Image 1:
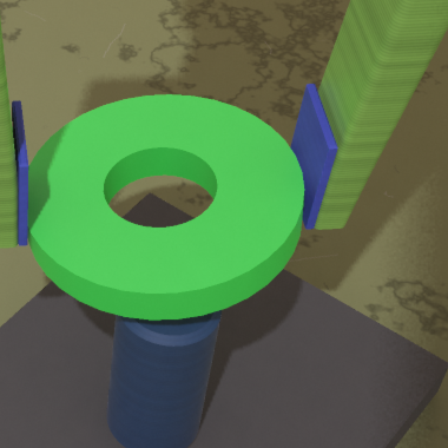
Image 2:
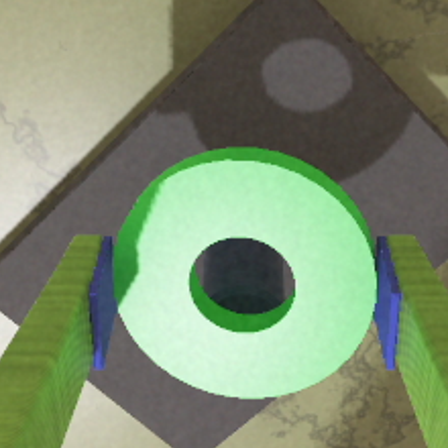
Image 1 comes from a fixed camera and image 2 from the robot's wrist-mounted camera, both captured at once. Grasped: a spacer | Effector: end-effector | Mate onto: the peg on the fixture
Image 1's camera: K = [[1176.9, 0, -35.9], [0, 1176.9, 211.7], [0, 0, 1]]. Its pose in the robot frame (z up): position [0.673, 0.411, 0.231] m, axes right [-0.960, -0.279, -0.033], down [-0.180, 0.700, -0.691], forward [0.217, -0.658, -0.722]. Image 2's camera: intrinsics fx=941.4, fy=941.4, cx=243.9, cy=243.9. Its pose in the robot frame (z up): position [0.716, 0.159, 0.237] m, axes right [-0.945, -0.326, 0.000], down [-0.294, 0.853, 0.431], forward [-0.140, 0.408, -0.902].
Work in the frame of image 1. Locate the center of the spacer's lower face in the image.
[161, 214]

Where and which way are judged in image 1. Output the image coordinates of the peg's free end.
[169, 300]

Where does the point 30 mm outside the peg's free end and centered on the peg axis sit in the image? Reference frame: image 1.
[185, 191]

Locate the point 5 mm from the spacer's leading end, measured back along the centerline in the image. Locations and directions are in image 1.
[160, 196]

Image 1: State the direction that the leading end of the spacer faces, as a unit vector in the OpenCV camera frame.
[0.15, 0.69, 0.71]

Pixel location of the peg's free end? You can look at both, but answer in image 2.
[243, 327]

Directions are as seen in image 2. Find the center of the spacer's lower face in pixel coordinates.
[246, 269]

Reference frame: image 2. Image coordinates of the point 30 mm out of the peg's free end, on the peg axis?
[242, 405]

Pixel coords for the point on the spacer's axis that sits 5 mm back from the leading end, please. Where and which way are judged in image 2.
[243, 279]

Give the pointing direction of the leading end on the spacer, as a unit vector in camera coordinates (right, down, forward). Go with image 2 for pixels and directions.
[0.12, -0.42, 0.90]

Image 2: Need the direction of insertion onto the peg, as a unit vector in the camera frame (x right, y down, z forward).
[0.00, -0.43, 0.90]

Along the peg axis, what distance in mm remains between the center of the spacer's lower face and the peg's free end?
5.6 mm

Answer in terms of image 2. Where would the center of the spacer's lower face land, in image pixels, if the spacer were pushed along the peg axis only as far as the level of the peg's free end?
[246, 257]

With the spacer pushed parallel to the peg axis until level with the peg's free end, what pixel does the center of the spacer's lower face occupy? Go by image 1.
[158, 233]

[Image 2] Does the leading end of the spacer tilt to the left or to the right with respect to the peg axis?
Right

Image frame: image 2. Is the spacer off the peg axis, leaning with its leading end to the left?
No

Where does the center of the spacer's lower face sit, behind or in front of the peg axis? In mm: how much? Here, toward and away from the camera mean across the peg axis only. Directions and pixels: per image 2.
17.7 mm in front

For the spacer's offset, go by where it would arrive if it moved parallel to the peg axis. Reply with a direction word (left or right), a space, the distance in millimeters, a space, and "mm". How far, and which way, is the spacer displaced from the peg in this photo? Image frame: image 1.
left 3.9 mm

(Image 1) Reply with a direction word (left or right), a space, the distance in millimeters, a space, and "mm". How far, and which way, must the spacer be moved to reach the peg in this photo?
right 3.9 mm
